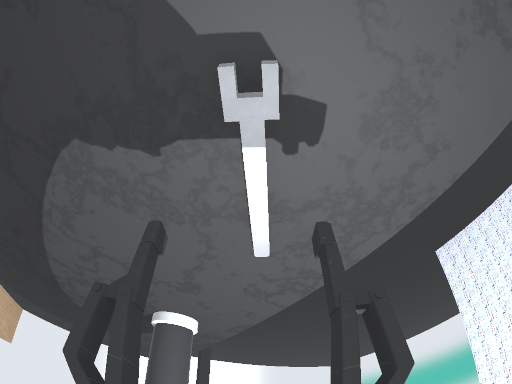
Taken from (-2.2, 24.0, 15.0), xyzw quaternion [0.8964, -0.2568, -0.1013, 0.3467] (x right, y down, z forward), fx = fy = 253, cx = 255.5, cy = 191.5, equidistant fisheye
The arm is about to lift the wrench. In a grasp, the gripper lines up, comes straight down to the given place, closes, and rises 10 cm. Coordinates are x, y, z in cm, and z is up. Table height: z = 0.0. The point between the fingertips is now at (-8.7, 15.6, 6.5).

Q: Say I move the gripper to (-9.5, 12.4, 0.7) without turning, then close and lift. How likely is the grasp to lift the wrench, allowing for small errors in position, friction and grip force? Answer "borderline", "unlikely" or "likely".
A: borderline
